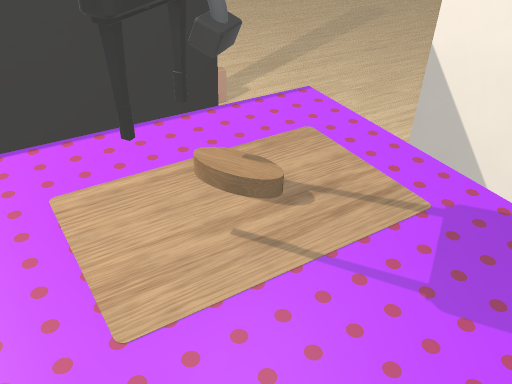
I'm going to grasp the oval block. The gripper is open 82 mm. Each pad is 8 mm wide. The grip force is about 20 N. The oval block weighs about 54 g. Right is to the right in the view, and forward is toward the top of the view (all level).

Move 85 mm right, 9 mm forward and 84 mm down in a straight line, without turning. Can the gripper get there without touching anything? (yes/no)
no
